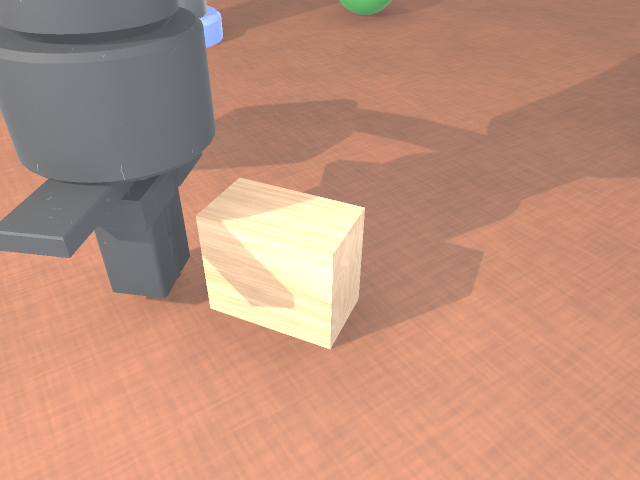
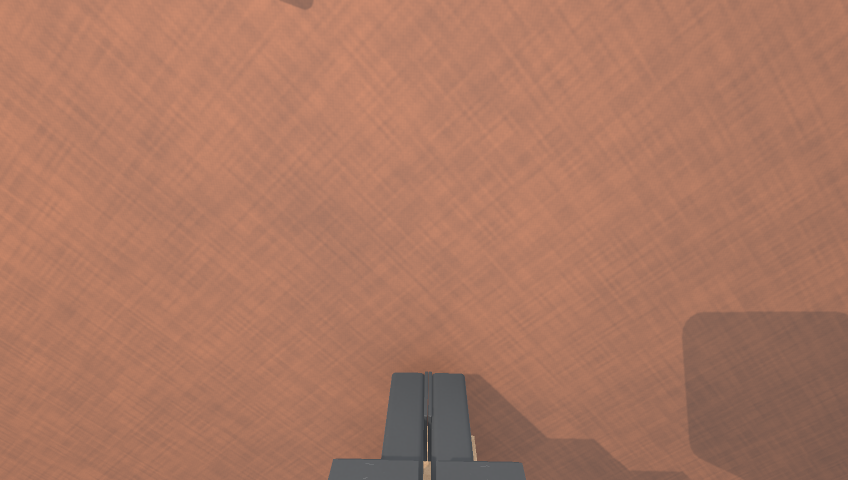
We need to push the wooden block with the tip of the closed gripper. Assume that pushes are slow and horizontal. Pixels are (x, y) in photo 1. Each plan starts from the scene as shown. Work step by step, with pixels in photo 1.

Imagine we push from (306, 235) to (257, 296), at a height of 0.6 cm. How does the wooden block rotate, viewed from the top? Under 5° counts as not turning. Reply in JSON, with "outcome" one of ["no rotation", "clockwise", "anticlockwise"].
Center of mass: (283, 260)
Looking along the push, its line passes 0.8 cm right of the center of mass.
Pushing on the right turns it counterclockwise.
Answer: {"outcome": "anticlockwise"}

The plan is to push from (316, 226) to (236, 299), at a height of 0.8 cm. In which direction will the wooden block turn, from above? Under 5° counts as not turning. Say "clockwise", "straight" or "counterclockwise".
Center of mass: (283, 260)
Looking along the push, its line passes 1.0 cm right of the center of mass.
Pushing on the right turns it counterclockwise.
Answer: counterclockwise

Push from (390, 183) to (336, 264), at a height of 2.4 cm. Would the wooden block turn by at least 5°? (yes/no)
Center of mass: (283, 260)
Looking along the push, its line passes 1.9 cm left of the center of mass.
Pushing on the left turns it clockwise.
Answer: yes

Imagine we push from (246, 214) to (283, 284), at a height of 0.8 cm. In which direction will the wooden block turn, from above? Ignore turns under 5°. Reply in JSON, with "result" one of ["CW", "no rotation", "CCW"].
Center of mass: (283, 260)
The line of the push goes through the center of mass.
The fingertip meets that side 46° from head-on, so it slides along it, and the force ends up right of the center of mass.
That turns it counterclockwise.
Answer: {"result": "CCW"}

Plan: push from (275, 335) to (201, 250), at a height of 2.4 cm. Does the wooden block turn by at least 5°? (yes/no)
Center of mass: (283, 260)
Looking along the push, its line passes 2.2 cm left of the center of mass.
Pushing on the left turns it clockwise.
Answer: yes

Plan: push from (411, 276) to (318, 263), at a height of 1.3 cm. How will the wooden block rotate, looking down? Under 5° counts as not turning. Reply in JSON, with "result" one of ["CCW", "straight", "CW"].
Center of mass: (283, 260)
Looking along the push, its line passes 1.0 cm right of the center of mass.
Pushing on the right turns it counterclockwise.
Answer: {"result": "CCW"}
